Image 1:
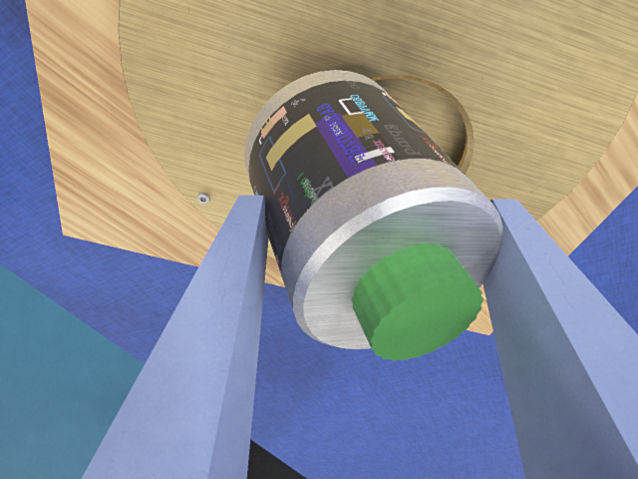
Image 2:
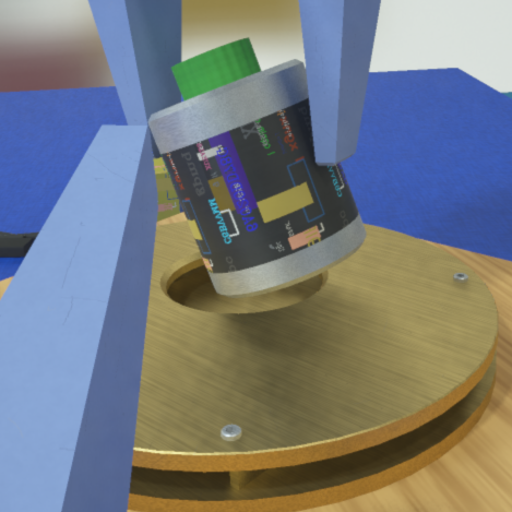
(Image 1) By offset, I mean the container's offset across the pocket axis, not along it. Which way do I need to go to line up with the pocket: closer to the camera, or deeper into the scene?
Deeper into the scene.
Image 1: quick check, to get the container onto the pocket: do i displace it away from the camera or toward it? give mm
away from the camera, 12 mm
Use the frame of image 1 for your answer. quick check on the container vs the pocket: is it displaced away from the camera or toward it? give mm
toward the camera, 12 mm
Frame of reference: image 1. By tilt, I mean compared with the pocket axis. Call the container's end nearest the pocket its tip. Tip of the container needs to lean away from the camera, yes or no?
Yes
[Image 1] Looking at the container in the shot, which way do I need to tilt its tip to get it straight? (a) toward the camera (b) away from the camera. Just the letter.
b
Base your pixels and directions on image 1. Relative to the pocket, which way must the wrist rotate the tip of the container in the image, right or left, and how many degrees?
Right, 21 degrees
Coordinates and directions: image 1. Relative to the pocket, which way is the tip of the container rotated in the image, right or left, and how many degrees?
Left, 21 degrees
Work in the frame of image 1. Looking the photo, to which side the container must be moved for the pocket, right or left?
Right
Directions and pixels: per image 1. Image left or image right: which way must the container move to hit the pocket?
Image right
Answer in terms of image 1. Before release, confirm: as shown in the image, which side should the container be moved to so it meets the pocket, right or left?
Right
